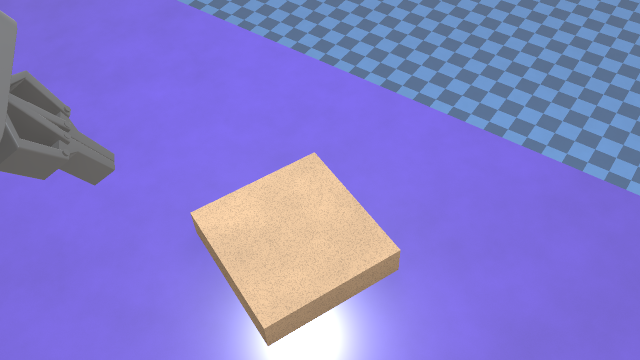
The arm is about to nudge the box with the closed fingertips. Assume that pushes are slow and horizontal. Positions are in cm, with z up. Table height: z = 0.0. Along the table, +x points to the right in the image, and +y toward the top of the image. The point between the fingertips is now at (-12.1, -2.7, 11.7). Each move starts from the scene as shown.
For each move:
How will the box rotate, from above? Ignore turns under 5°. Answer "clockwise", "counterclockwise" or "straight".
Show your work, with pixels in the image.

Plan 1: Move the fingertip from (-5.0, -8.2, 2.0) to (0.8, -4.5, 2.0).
Center of mass: (293, 240)
Path: (222, 311) to (302, 266)
Looking along the push, its line passes 2.9 cm right of the center of mass.
Pushing on the right turns it counterclockwise.
Answer: counterclockwise

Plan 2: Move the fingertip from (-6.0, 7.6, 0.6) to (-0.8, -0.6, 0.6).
Center of mass: (293, 240)
Path: (231, 164) to (284, 236)
Looking along the push, its line passes 0.1 cm right of the center of mass.
That leaves almost no lever to turn it.
Answer: straight

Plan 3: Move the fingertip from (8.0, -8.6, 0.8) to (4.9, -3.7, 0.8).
Center of mass: (293, 240)
Path: (398, 320) to (354, 265)
Looking along the push, its line passes 3.1 cm right of the center of mass.
Pushing on the right turns it counterclockwise.
Answer: counterclockwise

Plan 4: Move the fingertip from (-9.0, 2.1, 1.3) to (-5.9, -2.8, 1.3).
Center of mass: (293, 240)
Path: (189, 208) to (219, 255)
Looking along the push, its line passes 5.6 cm right of the center of mass.
Pushing on the right turns it counterclockwise.
Answer: counterclockwise
